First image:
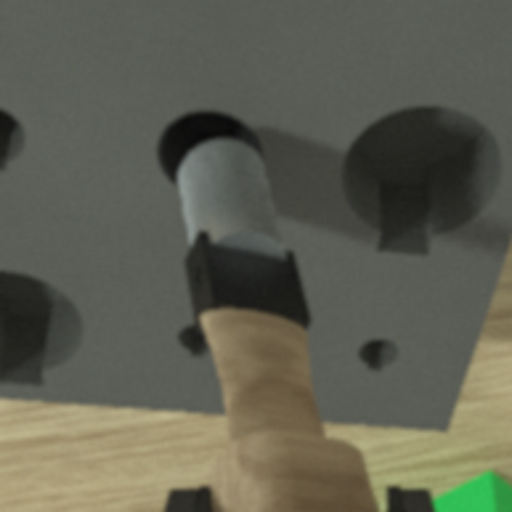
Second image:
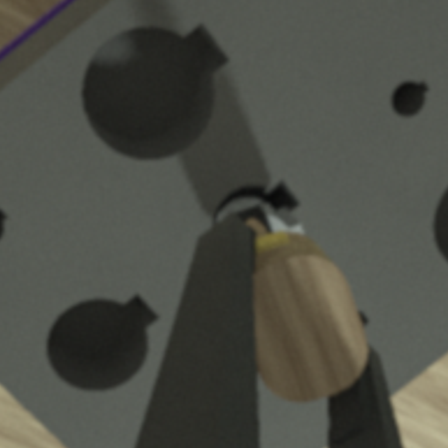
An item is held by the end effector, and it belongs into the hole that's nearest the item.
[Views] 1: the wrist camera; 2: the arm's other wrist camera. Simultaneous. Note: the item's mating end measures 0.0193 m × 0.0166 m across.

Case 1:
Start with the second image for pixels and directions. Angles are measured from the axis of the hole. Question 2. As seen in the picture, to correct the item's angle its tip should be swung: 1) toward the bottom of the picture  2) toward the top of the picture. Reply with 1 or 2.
2

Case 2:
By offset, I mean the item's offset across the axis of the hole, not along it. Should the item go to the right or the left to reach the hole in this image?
The right

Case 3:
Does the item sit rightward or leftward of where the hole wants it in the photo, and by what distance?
Leftward, 3.0 mm

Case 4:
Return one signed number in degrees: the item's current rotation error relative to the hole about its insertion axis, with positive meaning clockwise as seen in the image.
18

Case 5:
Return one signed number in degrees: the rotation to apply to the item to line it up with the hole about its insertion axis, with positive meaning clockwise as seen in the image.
-18

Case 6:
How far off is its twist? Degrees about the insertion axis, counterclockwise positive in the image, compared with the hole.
-18

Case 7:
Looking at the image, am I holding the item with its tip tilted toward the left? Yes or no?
No

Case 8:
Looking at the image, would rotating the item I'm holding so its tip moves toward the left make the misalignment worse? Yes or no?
No

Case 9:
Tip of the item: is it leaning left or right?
Right.
